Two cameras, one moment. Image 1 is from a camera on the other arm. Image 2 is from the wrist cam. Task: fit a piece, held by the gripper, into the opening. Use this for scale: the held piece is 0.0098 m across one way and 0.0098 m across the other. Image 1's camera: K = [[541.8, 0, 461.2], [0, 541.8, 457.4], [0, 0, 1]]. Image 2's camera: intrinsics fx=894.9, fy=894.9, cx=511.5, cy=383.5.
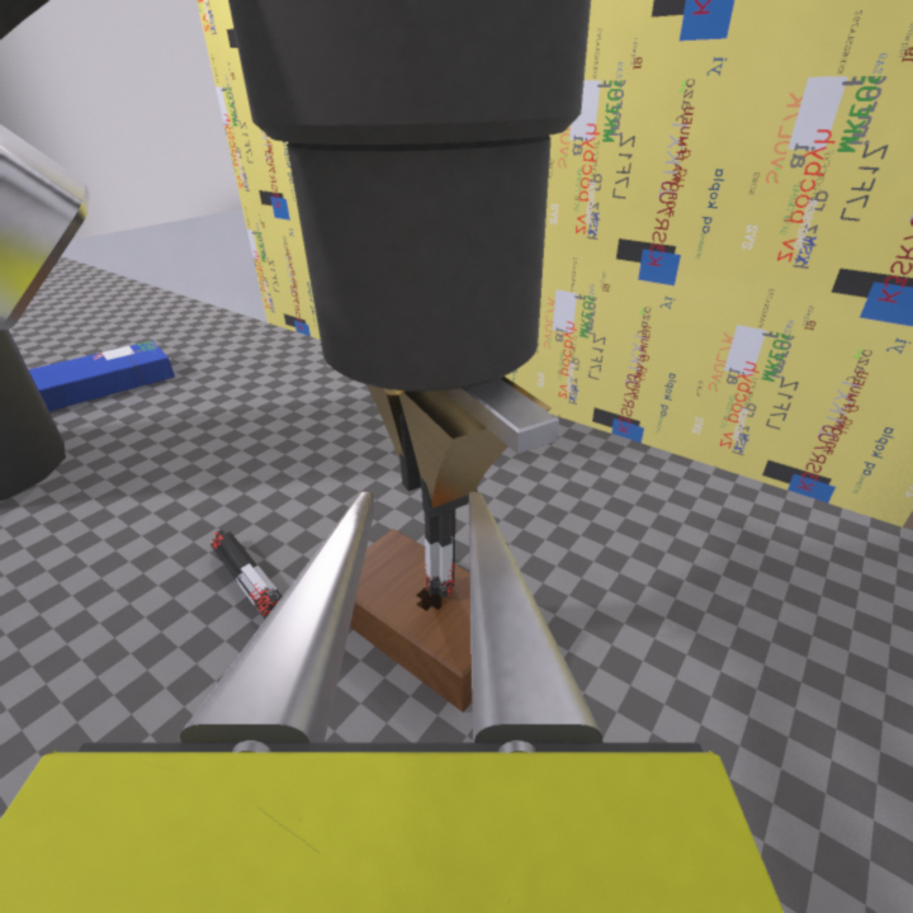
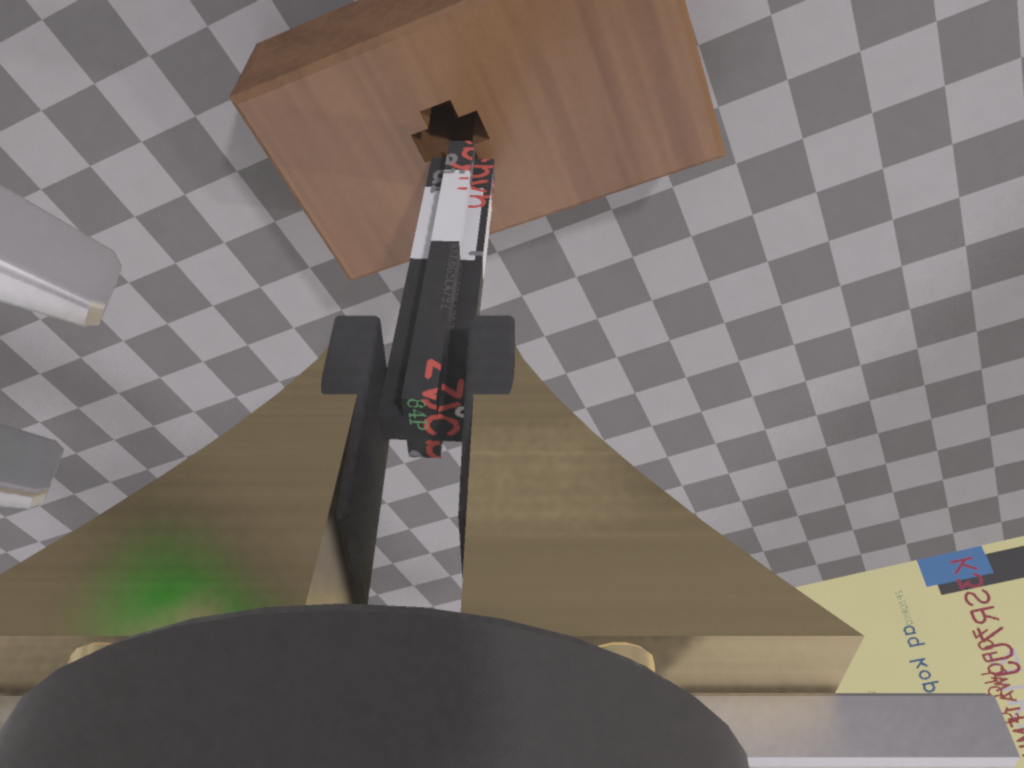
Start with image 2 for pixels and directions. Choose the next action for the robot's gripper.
Twist the piece 22° counterclockwise, as seen from its tail end. Move the piece 3 mm left and 4 mm to the near side. Then guide it straight in.
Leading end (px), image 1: (440, 587)
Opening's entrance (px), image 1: (431, 598)
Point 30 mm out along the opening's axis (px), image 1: (427, 537)
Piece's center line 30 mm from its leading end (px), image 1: (440, 527)
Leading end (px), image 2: (463, 169)
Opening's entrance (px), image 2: (450, 137)
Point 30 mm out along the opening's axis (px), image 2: (436, 251)
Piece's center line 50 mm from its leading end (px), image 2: (426, 396)
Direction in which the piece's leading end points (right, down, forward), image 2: [0.05, -0.70, 0.71]
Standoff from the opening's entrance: 1 mm
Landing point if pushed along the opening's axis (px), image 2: (463, 164)
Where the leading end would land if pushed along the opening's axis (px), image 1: (440, 590)
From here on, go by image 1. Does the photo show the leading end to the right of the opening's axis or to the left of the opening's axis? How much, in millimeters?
Right, 3 mm
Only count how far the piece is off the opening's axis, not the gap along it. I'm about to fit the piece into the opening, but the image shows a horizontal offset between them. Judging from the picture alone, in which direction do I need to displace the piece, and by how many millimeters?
Left, 3 mm.
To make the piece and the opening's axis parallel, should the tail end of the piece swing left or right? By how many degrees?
Left, 2°
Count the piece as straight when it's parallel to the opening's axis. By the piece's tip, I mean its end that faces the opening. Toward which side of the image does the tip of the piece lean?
Left
